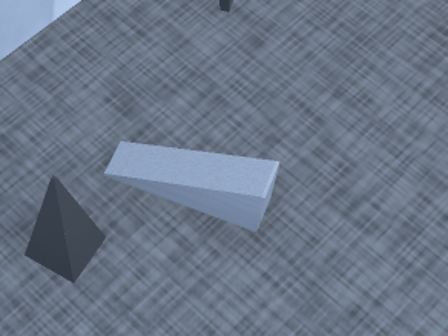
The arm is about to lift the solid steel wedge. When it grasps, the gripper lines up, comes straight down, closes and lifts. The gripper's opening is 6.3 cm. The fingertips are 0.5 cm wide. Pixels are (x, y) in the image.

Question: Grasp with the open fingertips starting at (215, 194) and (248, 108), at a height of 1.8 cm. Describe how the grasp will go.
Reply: A finger hits the solid steel wedge on the way in.
